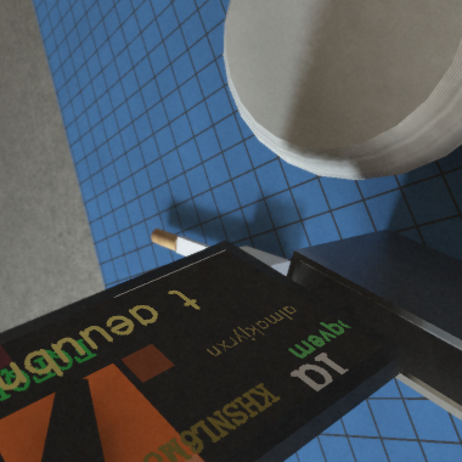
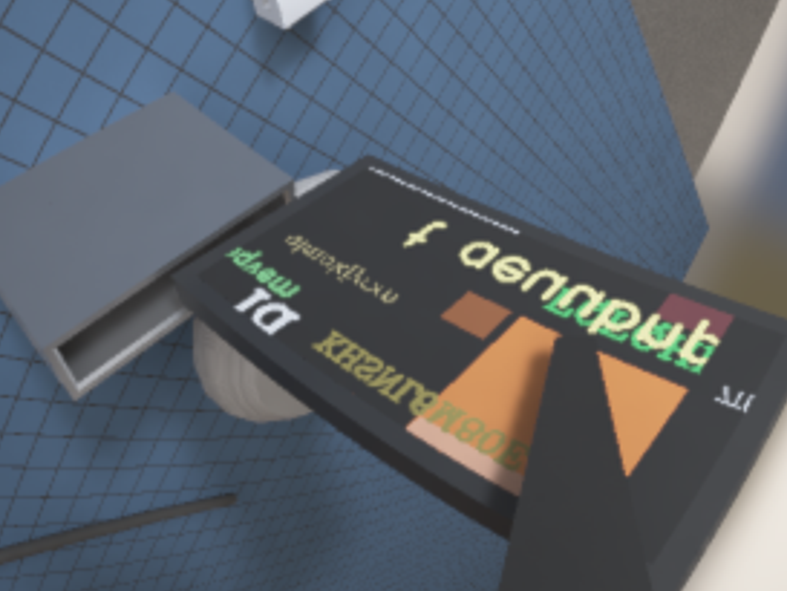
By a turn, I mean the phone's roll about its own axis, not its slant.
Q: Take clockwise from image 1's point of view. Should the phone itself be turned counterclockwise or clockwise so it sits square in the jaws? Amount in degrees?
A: 0°
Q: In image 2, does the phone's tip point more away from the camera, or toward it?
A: away
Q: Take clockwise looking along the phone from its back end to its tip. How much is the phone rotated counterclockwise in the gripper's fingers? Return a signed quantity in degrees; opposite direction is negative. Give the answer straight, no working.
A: 0
